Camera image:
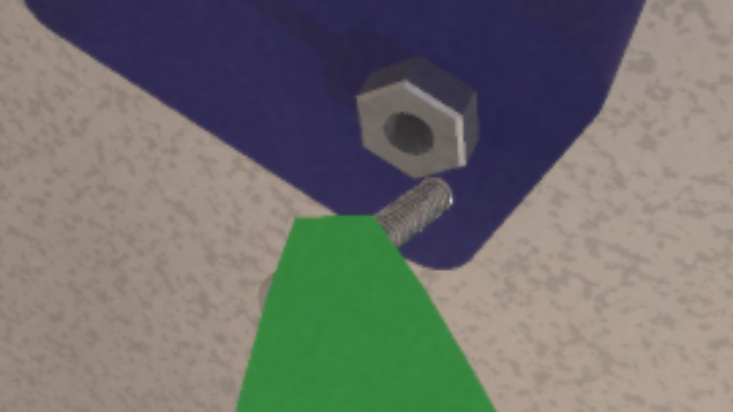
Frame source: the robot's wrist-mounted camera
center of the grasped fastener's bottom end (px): x=436, y=193
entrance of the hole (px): x=408, y=133
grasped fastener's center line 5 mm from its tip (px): x=408, y=214
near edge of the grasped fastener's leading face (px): x=444, y=180
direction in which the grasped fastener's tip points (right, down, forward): [0.57, -0.24, 0.79]
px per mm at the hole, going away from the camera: 8.3
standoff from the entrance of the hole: 0.0050 m
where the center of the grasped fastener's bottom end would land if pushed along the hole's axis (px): x=456, y=154
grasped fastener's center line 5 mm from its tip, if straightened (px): x=414, y=235

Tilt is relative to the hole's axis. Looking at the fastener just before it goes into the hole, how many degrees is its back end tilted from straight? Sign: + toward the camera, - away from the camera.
+17°

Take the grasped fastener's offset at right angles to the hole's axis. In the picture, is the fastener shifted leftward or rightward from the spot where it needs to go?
It's shifted rightward.

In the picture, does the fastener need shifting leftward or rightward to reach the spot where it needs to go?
It needs shifting leftward.

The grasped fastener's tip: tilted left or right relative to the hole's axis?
right

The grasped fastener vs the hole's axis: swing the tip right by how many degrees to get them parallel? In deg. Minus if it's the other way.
-14
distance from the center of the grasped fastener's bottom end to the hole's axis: 0.0043 m
